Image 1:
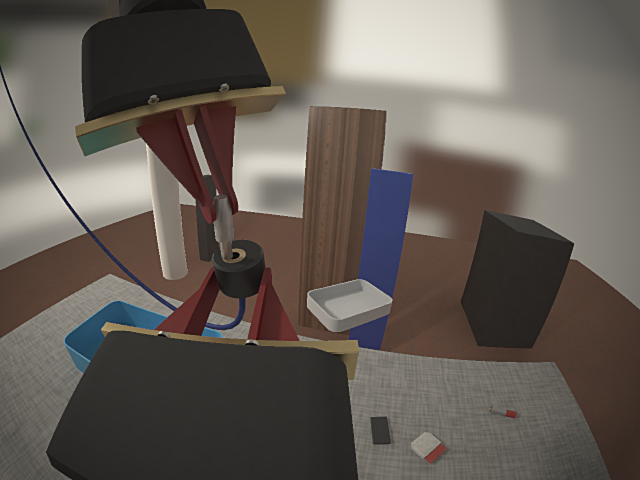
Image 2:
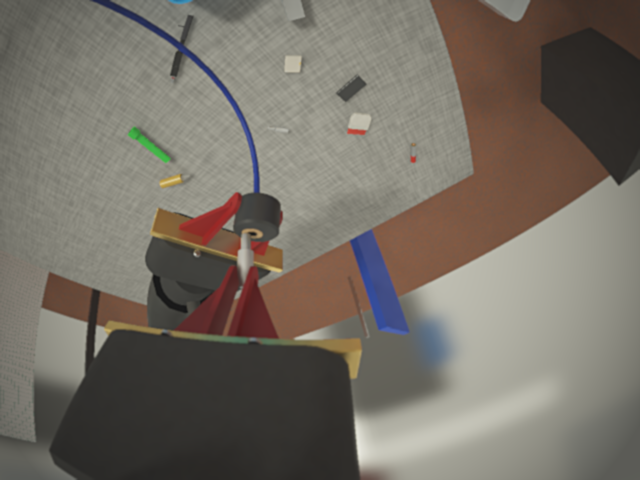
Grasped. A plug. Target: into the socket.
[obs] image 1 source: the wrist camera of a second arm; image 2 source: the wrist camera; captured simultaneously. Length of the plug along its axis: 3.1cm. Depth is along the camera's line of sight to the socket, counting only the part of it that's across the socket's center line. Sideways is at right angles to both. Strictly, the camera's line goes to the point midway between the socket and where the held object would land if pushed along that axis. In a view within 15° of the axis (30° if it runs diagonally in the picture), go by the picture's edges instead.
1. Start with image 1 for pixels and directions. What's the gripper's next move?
Tilt the plug's tail end 4° left, pivoting on its tip. Shift the plug 3.3 mm right and 1.1 mm farther from the camera. Then guide it straight in.
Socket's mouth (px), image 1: (233, 255)
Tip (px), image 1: (227, 257)
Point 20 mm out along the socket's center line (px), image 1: (226, 219)
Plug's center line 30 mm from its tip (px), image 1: (220, 199)
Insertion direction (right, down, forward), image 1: [-0.01, 0.84, 0.55]
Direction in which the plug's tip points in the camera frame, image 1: [-0.07, 0.86, 0.50]
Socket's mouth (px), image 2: (252, 233)
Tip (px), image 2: (246, 234)
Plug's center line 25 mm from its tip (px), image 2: (245, 276)
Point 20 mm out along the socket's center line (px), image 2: (248, 267)
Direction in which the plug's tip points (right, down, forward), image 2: [-0.09, -0.90, 0.43]
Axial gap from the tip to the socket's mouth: 0.3 mm
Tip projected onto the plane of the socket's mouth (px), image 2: (246, 233)
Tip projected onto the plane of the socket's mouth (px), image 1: (227, 258)
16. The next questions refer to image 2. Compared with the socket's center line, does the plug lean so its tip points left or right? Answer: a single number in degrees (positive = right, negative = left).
-4
